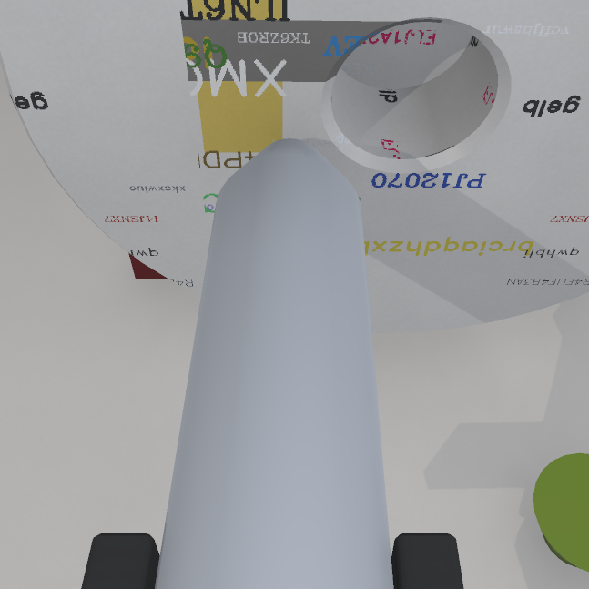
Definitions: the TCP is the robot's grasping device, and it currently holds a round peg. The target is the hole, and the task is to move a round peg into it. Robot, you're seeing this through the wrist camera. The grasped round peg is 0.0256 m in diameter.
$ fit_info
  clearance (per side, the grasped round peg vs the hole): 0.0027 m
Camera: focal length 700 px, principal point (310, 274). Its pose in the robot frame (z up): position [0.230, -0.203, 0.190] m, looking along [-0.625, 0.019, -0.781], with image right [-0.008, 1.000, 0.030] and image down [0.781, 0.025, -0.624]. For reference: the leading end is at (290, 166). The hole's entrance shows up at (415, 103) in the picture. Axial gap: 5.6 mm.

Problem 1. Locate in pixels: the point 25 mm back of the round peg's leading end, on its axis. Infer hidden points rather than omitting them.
(287, 253)
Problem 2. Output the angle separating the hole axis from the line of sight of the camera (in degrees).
39
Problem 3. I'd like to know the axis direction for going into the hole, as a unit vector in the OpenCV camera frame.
[-0.03, -0.78, 0.62]
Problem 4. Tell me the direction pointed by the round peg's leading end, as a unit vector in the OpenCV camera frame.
[0.00, -0.69, 0.72]
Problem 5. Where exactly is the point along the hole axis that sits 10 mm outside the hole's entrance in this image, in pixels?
(421, 139)
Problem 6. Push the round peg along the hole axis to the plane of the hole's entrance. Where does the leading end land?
(290, 146)
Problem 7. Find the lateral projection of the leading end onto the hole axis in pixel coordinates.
(418, 123)
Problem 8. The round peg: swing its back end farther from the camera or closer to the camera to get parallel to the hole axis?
farther
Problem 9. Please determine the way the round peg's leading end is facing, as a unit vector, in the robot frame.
[-0.99, 0.00, -0.14]
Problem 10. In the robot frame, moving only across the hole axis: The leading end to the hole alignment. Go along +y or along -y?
+y
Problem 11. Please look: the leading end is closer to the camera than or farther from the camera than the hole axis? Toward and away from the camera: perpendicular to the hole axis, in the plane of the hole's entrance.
farther
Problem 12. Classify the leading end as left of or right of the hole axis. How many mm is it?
24.4 mm left
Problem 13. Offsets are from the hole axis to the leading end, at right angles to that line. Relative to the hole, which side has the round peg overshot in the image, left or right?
Left
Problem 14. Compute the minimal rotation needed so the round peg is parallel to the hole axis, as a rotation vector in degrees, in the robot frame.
[0, 8, 2]
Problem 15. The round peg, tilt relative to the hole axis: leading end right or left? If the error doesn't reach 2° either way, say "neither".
neither
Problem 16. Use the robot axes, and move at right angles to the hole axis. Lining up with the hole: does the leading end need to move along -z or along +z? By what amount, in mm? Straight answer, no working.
10.5 mm +z
